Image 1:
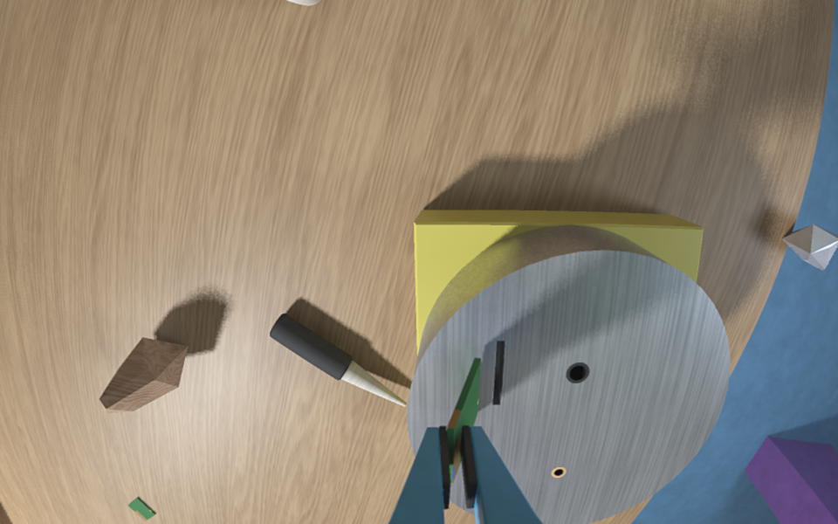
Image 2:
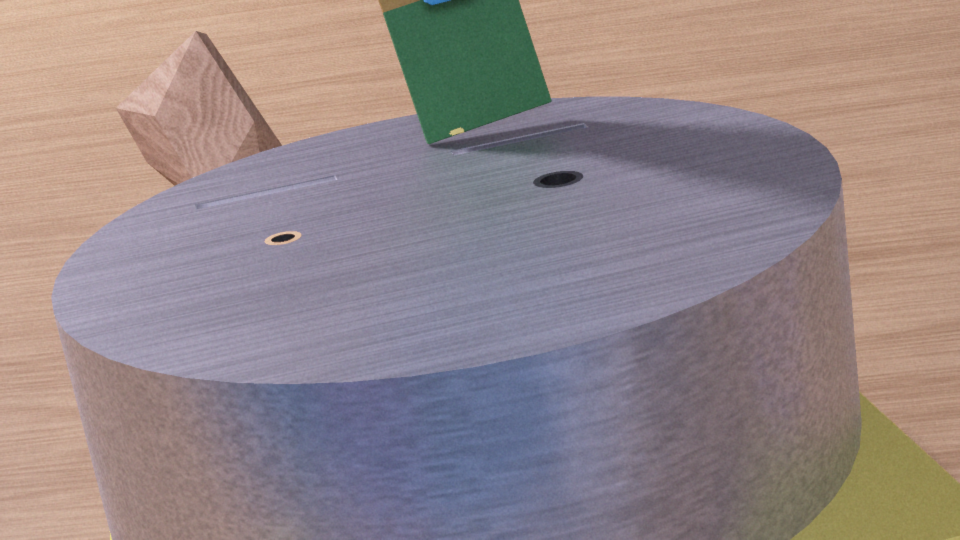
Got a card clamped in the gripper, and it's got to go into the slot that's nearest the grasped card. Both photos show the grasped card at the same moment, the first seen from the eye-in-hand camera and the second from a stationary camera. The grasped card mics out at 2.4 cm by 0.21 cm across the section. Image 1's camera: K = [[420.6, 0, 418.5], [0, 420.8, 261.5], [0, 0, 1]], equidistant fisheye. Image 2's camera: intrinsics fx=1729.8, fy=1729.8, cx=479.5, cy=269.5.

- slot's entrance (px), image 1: (498, 374)
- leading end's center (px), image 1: (476, 386)
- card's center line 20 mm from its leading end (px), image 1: (461, 428)
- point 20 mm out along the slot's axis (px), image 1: (503, 409)
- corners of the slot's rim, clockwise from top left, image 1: (496, 341), (505, 341), (500, 404), (492, 404)
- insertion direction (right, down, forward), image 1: [0.10, -0.27, 0.96]
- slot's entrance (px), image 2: (519, 139)
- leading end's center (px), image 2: (489, 123)
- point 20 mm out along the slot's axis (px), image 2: (503, 30)
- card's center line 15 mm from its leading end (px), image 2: (463, 44)
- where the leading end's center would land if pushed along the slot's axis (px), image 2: (491, 133)
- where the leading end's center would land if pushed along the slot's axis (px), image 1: (476, 383)
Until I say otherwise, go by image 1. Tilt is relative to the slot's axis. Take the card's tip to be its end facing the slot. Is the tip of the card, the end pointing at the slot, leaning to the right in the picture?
Yes
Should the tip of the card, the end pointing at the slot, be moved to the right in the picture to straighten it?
No
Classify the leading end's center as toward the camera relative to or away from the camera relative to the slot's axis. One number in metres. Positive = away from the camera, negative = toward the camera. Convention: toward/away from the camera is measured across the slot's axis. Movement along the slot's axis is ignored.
0.0026
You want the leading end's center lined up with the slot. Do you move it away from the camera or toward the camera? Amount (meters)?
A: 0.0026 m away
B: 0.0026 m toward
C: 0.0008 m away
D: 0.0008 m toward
B
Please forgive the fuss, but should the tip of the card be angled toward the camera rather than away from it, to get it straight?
No
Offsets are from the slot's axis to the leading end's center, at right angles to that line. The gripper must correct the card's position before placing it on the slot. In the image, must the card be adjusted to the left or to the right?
To the right
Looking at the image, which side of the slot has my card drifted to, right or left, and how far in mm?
Left, 7.7 mm
